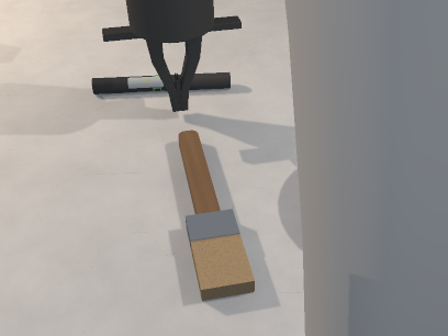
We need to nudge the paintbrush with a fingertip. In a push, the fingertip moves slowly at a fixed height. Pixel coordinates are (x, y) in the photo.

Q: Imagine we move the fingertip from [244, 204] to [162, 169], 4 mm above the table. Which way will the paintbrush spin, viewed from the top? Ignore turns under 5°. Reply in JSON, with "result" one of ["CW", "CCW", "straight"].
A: {"result": "CCW"}

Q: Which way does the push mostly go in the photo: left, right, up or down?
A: left
